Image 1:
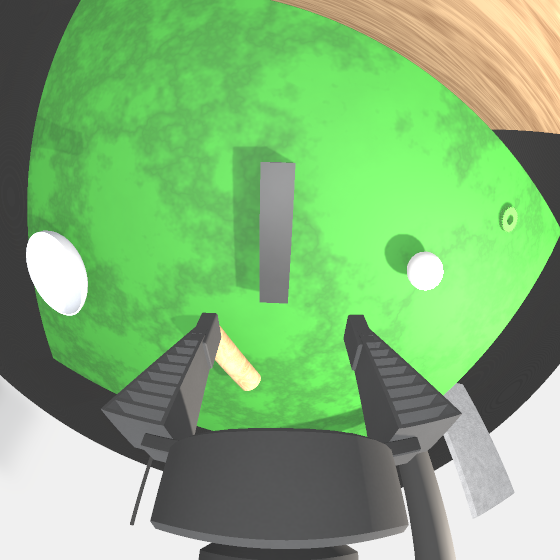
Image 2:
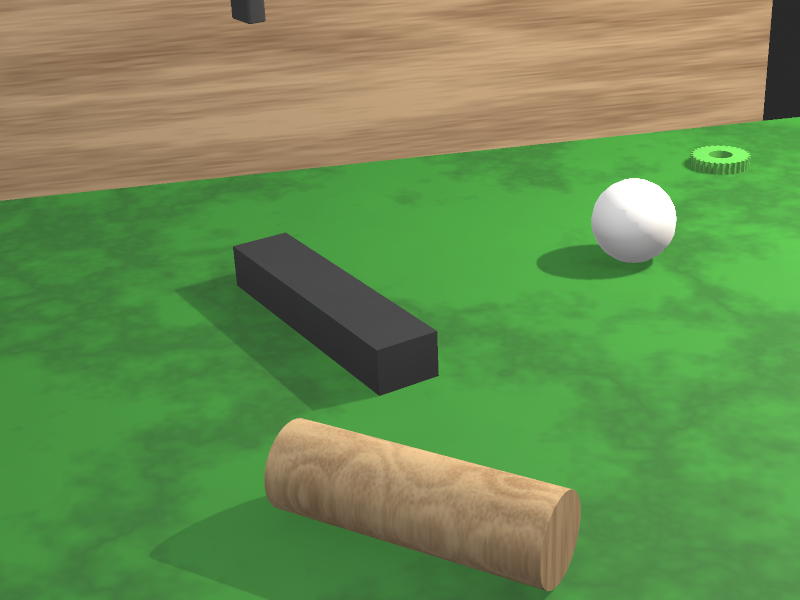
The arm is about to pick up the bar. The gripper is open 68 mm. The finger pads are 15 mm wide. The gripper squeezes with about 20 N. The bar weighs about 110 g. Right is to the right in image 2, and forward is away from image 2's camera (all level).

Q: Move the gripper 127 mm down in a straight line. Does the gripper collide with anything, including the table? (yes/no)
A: no
